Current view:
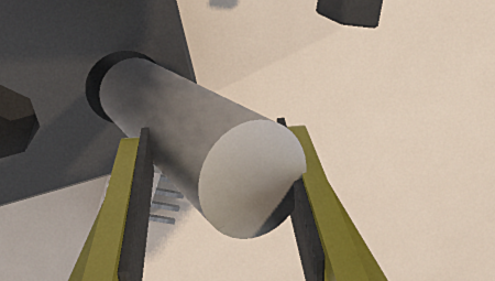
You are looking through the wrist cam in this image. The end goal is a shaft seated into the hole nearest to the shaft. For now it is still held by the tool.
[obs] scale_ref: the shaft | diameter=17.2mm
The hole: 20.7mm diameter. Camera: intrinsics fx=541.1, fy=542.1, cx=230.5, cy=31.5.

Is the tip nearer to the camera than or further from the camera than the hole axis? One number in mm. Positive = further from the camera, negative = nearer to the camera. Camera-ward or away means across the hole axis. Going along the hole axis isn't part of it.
-1.2

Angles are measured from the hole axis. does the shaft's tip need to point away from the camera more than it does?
no
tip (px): (134, 91)
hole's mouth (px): (126, 88)
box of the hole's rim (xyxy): [85, 50, 165, 124]
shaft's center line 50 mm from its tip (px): (211, 148)
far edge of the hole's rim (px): (127, 124)
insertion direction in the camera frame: [-0.19, -0.29, 0.94]
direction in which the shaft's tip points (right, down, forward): [-0.42, -0.09, 0.90]
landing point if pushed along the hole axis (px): (133, 83)
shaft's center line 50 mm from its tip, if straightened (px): (141, 210)
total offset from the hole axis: 2.3 mm
